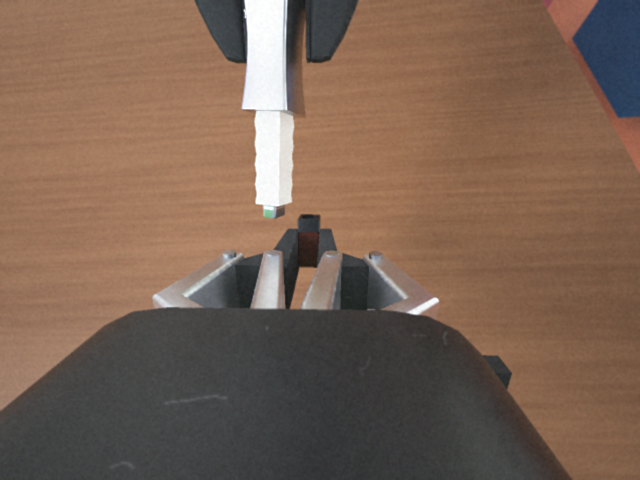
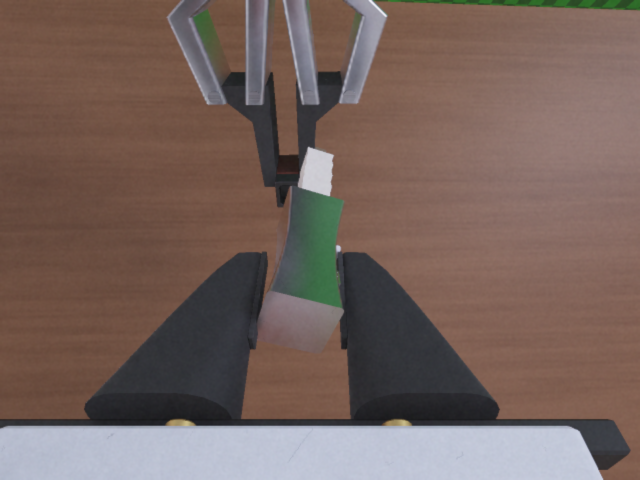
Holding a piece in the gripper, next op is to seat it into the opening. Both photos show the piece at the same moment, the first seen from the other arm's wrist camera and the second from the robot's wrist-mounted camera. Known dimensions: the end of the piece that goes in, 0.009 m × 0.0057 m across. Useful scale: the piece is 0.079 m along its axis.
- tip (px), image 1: (274, 215)
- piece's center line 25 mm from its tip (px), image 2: (312, 193)
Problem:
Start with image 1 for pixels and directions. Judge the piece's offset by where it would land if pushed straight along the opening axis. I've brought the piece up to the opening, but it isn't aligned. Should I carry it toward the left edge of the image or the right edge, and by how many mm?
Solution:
The right edge, 15.3 mm
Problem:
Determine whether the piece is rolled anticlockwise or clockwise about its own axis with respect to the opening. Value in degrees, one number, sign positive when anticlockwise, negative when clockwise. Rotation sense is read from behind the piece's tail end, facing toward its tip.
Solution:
-18
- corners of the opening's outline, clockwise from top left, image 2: (278, 185), (295, 185), (296, 204), (280, 204)
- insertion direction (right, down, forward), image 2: [0.00, -0.67, 0.74]
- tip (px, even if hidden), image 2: (317, 157)
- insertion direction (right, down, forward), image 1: [0.00, 0.97, 0.26]
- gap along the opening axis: 3.7 mm
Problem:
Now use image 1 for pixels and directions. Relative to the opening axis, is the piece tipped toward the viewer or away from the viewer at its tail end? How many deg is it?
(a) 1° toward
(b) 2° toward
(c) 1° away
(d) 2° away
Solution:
b
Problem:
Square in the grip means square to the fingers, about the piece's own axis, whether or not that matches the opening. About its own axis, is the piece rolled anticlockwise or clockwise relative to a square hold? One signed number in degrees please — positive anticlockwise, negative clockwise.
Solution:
-17
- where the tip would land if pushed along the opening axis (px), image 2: (317, 153)
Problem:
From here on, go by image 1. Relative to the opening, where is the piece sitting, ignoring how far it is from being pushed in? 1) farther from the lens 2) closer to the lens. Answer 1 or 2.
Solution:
2
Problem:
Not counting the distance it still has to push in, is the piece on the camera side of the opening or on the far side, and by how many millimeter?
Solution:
On the camera side, 18.6 mm.
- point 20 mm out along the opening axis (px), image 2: (284, 225)
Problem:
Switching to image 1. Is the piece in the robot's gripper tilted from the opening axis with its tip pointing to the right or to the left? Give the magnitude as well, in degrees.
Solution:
3° left
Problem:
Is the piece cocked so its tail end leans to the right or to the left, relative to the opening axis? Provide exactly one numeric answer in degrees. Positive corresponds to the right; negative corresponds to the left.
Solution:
+3
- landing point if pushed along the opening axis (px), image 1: (274, 224)
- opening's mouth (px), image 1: (309, 216)
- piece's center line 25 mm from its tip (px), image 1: (275, 151)
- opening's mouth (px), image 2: (287, 195)
